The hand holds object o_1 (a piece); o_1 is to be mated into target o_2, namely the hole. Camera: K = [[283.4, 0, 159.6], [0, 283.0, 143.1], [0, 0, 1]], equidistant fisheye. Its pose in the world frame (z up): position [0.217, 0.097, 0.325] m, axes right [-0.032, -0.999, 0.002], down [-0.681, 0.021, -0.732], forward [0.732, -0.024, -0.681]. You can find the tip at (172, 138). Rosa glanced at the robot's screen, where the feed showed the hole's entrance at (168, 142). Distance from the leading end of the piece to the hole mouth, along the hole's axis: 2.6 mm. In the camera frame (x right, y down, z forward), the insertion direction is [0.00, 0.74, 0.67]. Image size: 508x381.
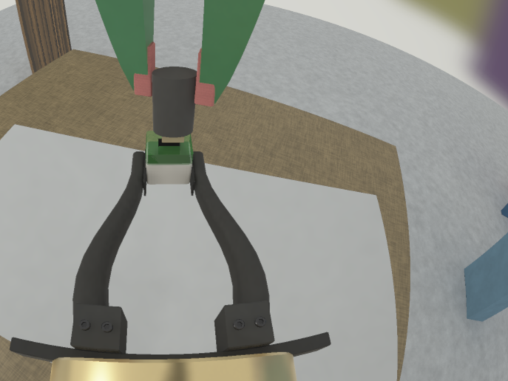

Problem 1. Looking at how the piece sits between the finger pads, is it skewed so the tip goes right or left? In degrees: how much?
0°
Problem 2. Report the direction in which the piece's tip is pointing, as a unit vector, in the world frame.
[-0.01, 0.00, -1.00]
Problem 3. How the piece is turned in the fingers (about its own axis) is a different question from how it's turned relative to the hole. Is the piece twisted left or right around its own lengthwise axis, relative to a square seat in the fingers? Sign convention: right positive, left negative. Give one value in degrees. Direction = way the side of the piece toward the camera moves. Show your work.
Across its tip, its midline runs from (162, 138) to (182, 138)
Square in the fingers, that would run from (162, 137) to (182, 140)
So it's rolled about 16° right
So: +16
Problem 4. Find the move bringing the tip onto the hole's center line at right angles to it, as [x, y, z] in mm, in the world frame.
[0.3, 1.9, 0.0]
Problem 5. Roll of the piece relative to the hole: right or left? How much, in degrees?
0°
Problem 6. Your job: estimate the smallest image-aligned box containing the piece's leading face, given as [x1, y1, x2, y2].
[162, 135, 183, 142]
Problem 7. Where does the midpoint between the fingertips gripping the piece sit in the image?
(174, 96)
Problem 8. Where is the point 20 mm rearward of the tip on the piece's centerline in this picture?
(173, 107)
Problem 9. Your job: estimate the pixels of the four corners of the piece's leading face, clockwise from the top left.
(162, 135), (182, 135), (183, 142), (162, 142)
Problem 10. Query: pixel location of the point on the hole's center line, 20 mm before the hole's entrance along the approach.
(169, 111)
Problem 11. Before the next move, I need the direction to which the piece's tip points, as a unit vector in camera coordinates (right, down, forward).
[0.00, 0.74, 0.67]
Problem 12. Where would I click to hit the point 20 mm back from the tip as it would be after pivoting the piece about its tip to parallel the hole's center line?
(173, 107)
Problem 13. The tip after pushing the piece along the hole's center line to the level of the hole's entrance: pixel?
(172, 142)
